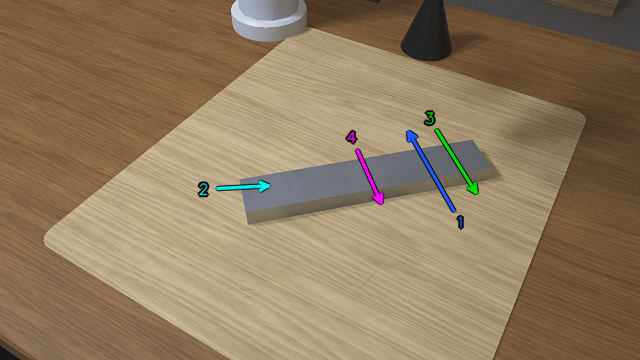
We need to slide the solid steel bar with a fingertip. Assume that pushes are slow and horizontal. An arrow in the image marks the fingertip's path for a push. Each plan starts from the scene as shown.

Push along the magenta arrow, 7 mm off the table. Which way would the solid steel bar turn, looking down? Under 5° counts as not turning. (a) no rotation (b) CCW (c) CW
c

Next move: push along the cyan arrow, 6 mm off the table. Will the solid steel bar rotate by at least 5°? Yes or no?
No

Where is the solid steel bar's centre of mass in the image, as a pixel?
(366, 179)
